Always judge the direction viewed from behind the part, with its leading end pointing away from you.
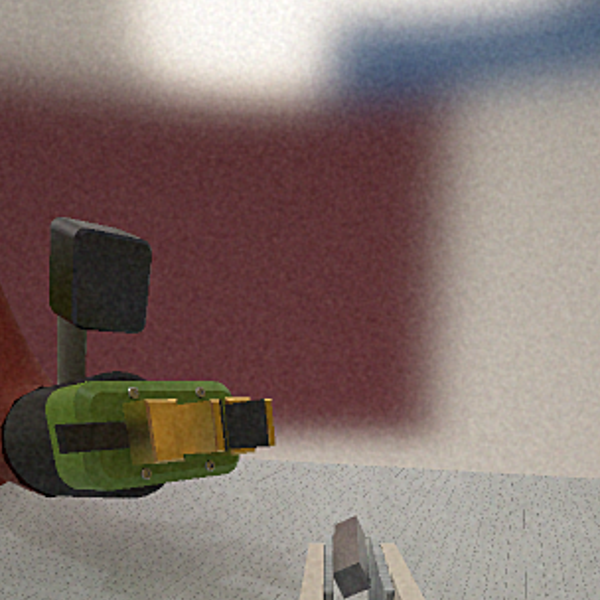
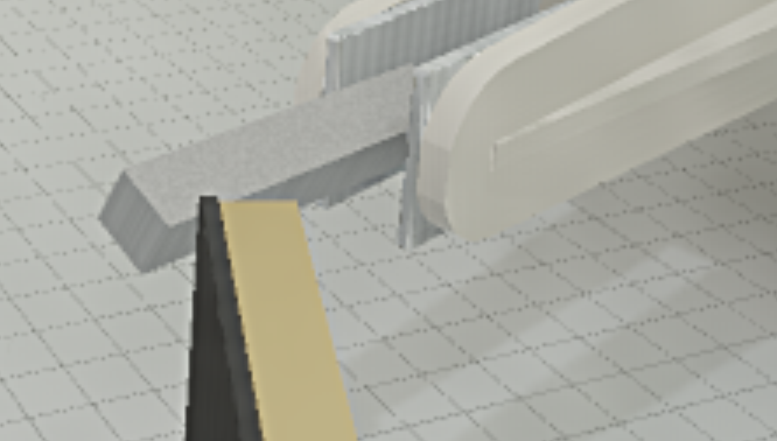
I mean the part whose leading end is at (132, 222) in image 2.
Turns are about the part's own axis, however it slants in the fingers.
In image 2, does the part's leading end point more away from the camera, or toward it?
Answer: toward
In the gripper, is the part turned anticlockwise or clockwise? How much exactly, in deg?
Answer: anticlockwise, 25.2°
